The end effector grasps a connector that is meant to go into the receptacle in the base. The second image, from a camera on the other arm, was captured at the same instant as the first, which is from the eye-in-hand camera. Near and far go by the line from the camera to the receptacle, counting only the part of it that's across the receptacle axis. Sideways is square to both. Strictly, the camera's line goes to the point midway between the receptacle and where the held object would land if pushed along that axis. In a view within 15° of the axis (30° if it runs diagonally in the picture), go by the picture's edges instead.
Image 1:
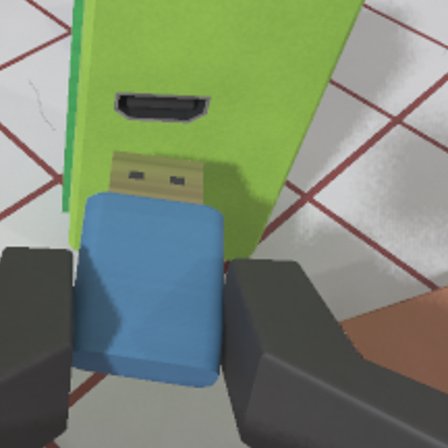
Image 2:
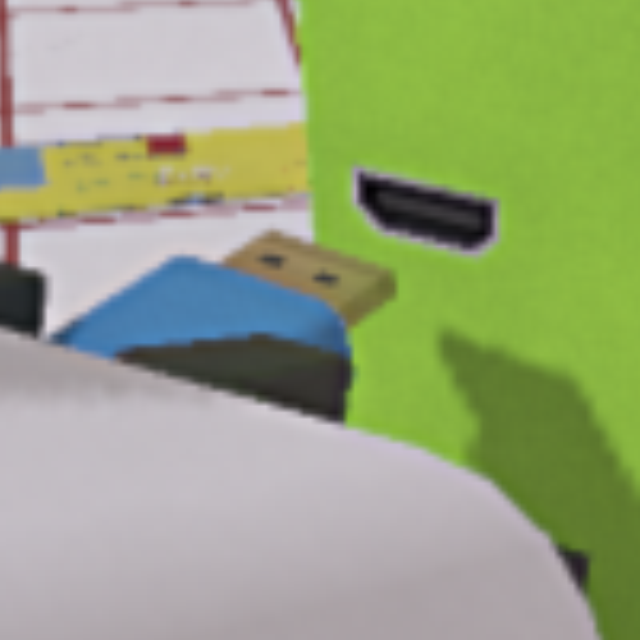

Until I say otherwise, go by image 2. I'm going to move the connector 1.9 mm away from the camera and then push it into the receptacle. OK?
Not yet. That move goes the wrong way. Tilt the connector's tail end 3.2 degrees up in the image and 9.7 degrees towards the camera, pivoting on its leading end. Shift the connector 1.9 mm towards the camera. Then push it straight in.
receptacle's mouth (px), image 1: x=160, y=108
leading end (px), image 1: x=156, y=163
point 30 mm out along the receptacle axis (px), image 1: x=176, y=257
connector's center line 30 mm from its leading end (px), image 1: x=143, y=350
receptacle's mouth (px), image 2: x=425, y=213
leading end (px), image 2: x=337, y=268
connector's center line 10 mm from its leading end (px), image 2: x=256, y=323
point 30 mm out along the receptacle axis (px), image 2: x=209, y=340
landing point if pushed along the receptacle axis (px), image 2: x=413, y=224
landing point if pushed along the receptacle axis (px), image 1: x=151, y=113
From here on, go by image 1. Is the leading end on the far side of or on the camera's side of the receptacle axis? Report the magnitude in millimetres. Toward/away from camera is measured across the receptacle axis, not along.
far side, 1.0 mm
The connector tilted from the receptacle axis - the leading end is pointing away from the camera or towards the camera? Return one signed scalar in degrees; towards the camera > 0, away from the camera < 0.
7.0
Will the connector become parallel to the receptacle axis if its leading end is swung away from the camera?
yes
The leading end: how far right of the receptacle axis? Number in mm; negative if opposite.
-1.6
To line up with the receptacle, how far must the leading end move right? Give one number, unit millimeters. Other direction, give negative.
1.6
